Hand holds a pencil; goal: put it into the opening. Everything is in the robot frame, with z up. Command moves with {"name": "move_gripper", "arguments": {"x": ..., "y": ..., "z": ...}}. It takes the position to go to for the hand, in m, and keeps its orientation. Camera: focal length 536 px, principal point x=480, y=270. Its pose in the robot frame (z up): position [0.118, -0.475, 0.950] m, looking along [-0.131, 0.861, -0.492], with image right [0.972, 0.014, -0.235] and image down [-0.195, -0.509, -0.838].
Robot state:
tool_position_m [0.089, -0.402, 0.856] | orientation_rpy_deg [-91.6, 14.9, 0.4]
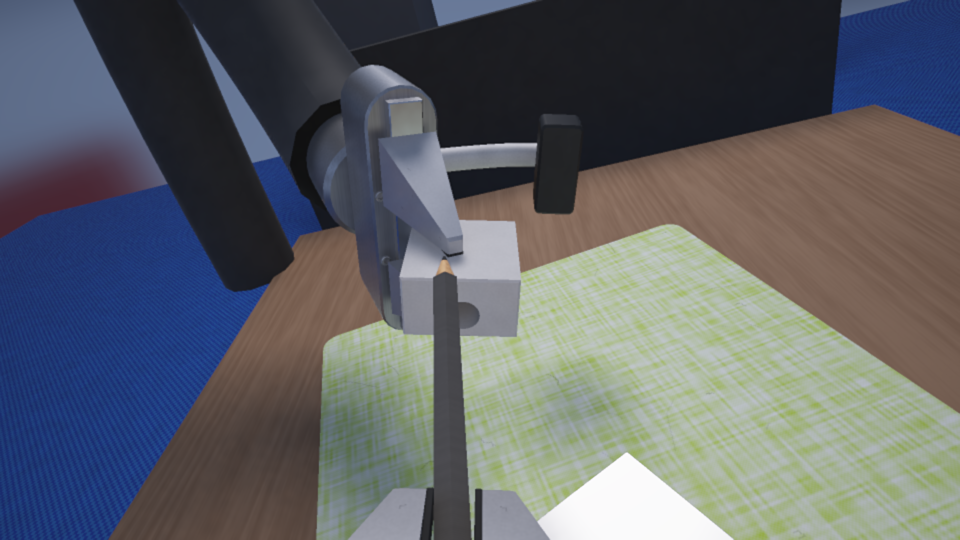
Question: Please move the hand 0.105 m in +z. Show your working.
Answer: Now at [0.089, -0.402, 0.856]
Move by [0.000, 0.000, 0.105]
x: 0.089 + 0.000 = 0.089
y: -0.402 + 0.000 = -0.402
z: 0.856 + 0.105 = 0.961
=> {"name": "move_gripper", "arguments": {"x": 0.089, "y": -0.402, "z": 0.961}}
